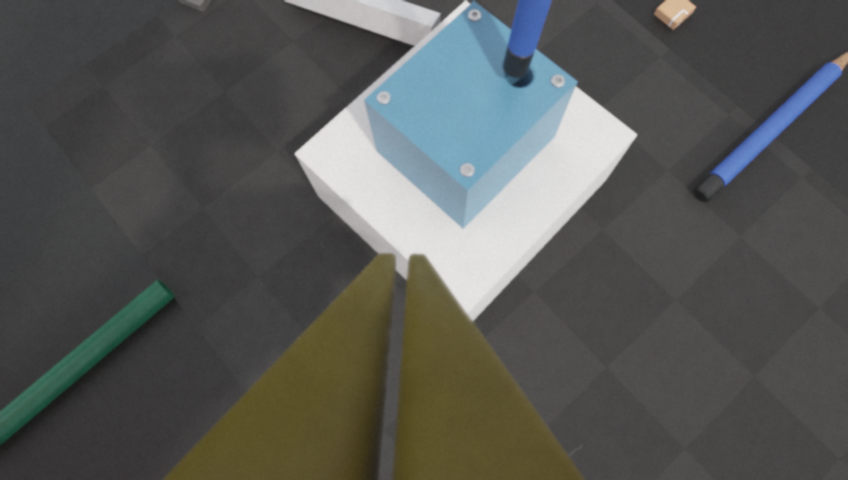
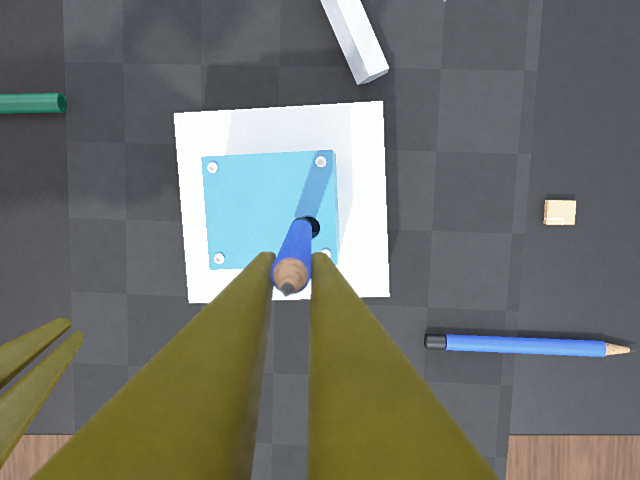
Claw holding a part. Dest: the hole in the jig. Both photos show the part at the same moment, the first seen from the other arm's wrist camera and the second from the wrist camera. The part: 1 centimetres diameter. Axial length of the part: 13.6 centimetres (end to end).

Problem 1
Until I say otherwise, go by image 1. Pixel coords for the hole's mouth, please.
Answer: (519, 74)

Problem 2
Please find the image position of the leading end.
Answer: (515, 68)

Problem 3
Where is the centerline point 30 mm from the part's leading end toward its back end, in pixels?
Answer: (531, 11)

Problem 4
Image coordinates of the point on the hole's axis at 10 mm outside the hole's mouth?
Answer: (523, 59)

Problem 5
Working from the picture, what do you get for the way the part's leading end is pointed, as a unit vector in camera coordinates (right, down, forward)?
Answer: [-0.04, 0.34, 0.94]

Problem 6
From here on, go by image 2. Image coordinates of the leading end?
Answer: (301, 227)

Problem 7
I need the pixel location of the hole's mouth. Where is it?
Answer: (308, 228)

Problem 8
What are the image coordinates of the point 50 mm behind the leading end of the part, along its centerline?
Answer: (298, 241)

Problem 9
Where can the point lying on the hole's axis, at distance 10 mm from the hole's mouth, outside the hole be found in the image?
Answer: (306, 230)

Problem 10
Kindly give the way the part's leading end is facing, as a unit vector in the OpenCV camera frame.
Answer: [-0.01, -0.13, 0.99]

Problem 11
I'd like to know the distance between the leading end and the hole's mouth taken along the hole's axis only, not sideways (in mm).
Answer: 6.4 mm

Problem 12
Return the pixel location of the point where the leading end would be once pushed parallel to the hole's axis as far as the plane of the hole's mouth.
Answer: (302, 226)

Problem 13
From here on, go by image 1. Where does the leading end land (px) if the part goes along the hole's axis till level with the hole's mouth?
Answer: (513, 77)

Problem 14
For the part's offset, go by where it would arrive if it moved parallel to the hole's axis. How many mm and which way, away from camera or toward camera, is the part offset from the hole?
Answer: 2.0 mm toward the camera.

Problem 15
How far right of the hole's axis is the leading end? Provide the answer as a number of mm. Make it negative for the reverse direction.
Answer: -2.1

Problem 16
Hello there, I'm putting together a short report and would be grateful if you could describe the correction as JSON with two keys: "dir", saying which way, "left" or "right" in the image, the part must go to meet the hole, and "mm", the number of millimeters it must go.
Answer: {"dir": "right", "mm": 2.1}

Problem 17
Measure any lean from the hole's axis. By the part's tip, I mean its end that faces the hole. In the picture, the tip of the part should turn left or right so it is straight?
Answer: right

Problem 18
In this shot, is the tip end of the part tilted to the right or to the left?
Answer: It's tilted to the left.

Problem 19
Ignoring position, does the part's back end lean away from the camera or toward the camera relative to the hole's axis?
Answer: away

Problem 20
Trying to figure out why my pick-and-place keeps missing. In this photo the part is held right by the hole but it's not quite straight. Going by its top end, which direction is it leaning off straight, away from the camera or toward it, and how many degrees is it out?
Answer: Away from the camera, 3°

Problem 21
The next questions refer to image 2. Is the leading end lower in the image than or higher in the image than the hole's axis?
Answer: higher

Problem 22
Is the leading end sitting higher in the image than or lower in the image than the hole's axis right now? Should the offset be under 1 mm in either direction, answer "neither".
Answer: neither
